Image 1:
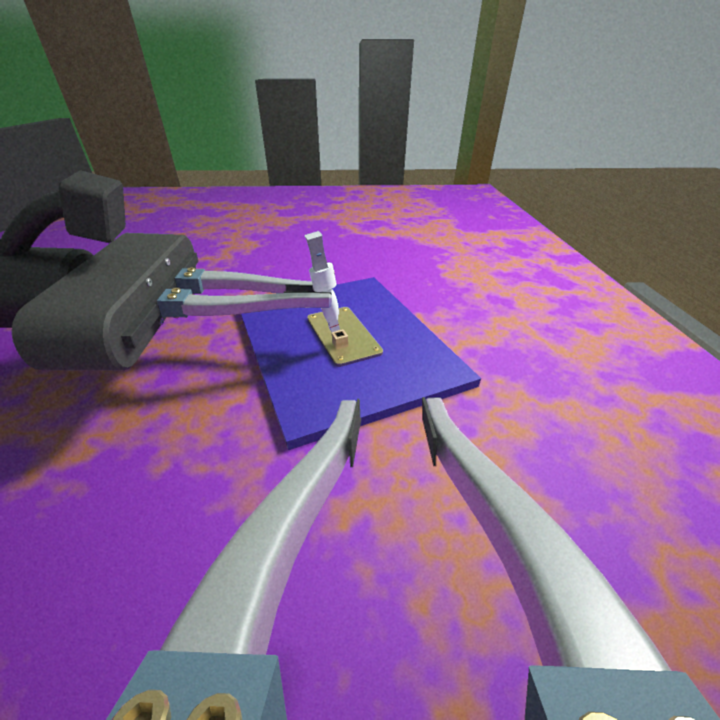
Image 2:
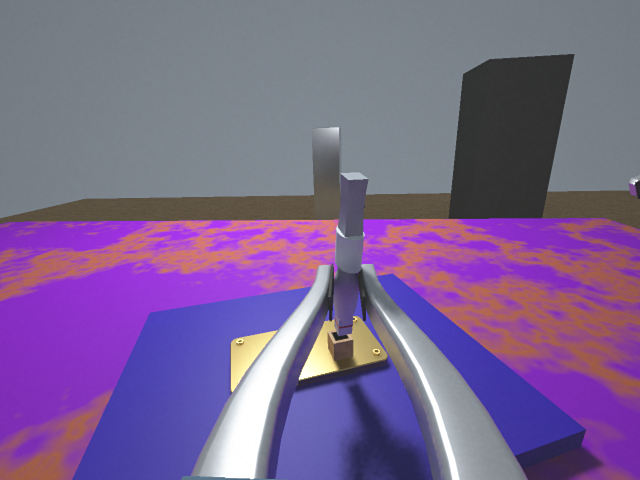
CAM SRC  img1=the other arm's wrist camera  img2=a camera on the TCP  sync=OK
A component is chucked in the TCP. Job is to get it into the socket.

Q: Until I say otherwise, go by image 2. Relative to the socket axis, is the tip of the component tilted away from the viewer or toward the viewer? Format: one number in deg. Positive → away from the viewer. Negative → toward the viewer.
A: 8.1

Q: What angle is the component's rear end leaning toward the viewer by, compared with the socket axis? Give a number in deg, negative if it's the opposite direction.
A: 8.1

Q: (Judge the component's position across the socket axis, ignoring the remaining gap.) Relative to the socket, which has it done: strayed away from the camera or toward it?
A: toward

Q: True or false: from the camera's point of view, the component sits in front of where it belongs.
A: True

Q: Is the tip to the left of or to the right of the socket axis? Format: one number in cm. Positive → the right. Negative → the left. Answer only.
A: 0.1

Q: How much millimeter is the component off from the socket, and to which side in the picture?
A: 1 mm to the right

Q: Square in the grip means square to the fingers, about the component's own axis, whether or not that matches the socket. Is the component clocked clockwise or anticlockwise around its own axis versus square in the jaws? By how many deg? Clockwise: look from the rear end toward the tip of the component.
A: Can't tell exactly from this view: somewhere between 4.0° clockwise and 24.0° anticlockwise. A closer look or another angle would help.

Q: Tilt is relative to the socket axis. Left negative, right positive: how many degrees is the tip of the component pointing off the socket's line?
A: -3.6°

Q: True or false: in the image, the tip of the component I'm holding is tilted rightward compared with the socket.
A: False

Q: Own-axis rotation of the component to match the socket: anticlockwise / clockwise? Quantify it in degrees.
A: Unclear from this view: probably between 12.0° clockwise and 15.0° anticlockwise. A closer look or another angle would help.

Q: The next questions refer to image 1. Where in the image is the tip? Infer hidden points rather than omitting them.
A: [334, 329]

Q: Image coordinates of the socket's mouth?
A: [339, 334]

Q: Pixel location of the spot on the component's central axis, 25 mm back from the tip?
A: [328, 302]

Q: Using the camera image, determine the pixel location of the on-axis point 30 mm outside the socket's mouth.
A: [338, 301]

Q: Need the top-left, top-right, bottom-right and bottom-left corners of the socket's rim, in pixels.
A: [334, 332], [342, 330], [345, 335], [337, 337]

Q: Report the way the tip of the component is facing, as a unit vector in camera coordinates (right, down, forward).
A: [0.14, 0.72, 0.68]

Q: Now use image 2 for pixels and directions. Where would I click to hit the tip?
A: [342, 330]

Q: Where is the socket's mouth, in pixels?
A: [340, 335]

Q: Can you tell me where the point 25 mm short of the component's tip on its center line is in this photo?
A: [345, 288]

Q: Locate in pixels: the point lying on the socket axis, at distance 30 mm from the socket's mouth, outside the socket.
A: [339, 282]

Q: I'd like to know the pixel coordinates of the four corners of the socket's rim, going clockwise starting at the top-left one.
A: [331, 332], [344, 330], [349, 338], [335, 341]

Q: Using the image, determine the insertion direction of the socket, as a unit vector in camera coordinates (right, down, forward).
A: [0.03, 0.95, 0.30]

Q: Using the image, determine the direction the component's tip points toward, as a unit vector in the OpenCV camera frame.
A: [-0.02, 0.90, 0.44]

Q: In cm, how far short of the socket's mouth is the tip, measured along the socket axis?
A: 0.6 cm

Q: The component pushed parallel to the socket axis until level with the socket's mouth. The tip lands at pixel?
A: [343, 340]

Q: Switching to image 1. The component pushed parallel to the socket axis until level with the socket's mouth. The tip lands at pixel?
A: [334, 335]

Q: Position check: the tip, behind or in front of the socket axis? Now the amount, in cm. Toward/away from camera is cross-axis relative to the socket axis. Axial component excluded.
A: In front, 0.1 cm
